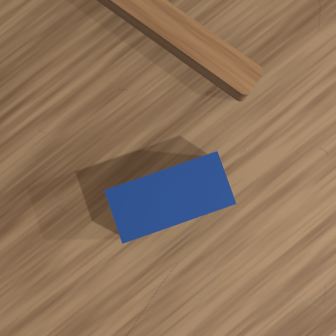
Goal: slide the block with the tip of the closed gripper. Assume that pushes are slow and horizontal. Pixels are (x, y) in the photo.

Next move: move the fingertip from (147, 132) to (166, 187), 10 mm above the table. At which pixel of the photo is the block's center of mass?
(169, 197)

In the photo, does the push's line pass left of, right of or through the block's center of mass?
Through it

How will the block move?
It slides along with almost no turn.
